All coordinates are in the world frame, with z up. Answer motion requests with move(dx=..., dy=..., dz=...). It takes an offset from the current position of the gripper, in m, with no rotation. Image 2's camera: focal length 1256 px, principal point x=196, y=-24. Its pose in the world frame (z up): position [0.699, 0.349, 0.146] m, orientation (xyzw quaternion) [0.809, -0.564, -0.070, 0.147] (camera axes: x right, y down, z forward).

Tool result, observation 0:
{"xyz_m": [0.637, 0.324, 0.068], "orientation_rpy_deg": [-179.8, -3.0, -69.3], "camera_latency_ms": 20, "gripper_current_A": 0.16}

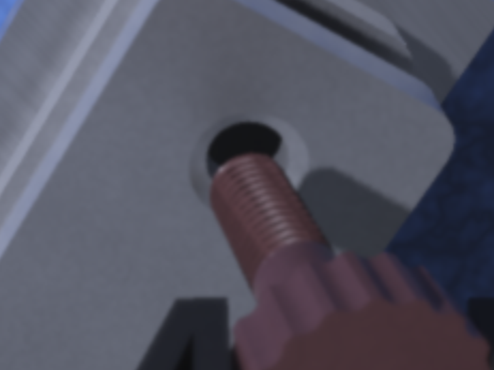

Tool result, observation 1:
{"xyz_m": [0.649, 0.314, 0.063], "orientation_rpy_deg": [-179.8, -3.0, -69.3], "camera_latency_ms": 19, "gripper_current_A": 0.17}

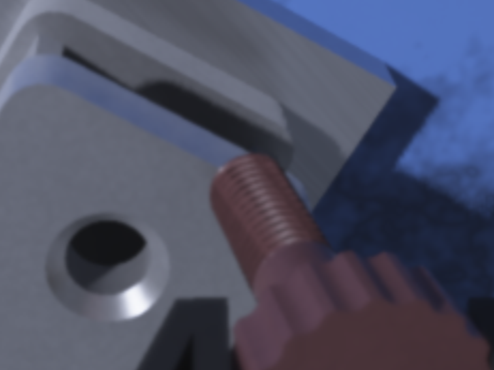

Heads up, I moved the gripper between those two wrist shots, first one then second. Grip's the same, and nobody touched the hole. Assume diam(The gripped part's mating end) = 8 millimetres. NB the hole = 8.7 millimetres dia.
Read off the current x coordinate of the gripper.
0.649

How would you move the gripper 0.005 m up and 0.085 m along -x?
move(dx=-0.085, dy=0.000, dz=0.005)

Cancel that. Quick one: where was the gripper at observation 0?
[0.637, 0.324, 0.068]
